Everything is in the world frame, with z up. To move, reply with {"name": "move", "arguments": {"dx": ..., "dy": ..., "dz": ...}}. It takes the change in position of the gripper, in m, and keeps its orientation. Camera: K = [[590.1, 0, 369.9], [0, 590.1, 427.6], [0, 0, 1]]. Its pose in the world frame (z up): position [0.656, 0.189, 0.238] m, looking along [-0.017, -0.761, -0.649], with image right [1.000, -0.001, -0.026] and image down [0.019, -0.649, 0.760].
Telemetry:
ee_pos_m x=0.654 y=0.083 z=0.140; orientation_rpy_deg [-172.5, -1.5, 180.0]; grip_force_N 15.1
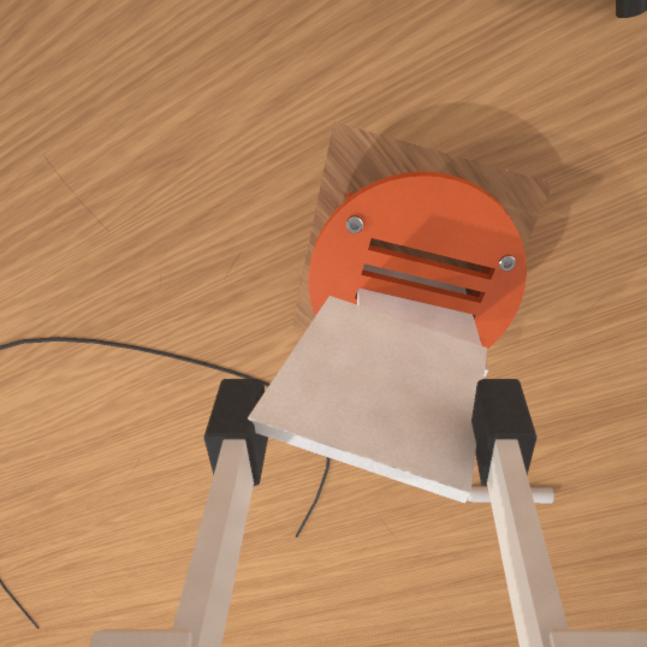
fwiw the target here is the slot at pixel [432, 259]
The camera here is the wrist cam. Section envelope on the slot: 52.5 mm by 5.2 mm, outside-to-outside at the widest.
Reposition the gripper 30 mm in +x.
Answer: {"name": "move", "arguments": {"dx": 0.030, "dy": 0.000, "dz": 0.000}}

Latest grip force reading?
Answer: 15.1 N
